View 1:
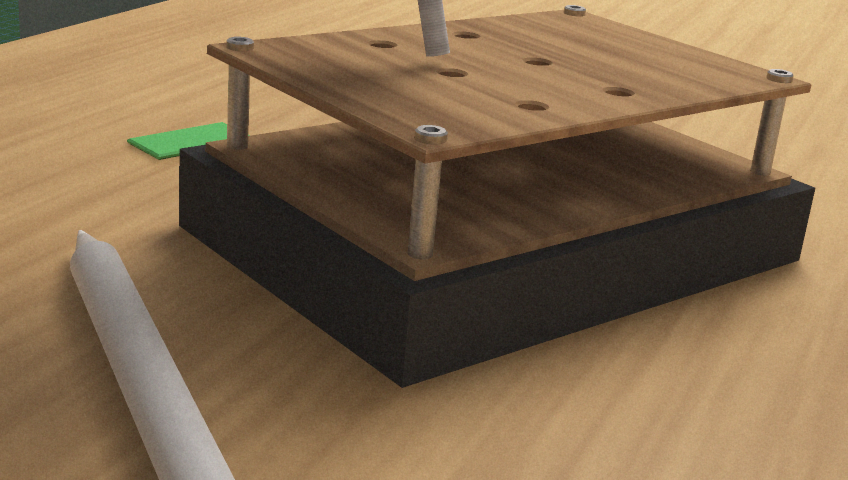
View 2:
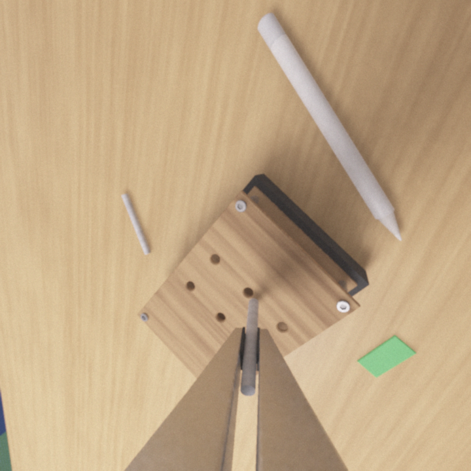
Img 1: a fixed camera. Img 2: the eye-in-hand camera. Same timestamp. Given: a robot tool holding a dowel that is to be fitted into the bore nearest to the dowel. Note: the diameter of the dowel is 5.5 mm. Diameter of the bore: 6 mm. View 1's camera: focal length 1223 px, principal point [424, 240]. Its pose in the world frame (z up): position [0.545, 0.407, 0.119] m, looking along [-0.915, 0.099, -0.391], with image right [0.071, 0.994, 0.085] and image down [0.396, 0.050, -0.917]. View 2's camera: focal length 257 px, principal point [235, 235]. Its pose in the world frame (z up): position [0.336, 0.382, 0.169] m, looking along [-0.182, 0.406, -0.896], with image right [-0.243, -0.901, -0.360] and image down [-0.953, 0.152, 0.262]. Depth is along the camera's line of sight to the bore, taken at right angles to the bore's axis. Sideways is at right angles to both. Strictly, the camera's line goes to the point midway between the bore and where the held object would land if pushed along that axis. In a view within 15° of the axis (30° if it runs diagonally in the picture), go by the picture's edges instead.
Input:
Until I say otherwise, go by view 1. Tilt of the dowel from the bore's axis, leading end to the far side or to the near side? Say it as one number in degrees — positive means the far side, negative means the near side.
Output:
-7.4
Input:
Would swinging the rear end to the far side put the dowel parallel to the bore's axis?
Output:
no
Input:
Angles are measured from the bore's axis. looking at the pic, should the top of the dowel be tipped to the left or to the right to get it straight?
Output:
right
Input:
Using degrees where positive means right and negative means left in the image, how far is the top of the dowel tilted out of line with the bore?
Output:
-13.9°
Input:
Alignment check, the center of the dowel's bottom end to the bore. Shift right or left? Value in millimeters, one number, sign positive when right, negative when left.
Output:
3.6
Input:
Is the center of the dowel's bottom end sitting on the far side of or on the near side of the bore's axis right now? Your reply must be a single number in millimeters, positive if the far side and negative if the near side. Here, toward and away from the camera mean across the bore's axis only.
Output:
4.3
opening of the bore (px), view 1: [452, 72]
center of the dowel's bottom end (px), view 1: [438, 54]
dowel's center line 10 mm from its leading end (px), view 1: [431, 10]
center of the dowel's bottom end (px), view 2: [253, 302]
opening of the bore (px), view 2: [248, 292]
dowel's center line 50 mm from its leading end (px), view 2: [248, 384]
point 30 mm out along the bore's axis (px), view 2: [227, 323]
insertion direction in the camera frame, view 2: [0.36, -0.26, 0.90]
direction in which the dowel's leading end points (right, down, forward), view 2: [0.11, -0.36, 0.93]
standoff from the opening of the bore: 2.8 mm
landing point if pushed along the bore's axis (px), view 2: [255, 300]
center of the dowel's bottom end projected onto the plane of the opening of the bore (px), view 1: [436, 66]
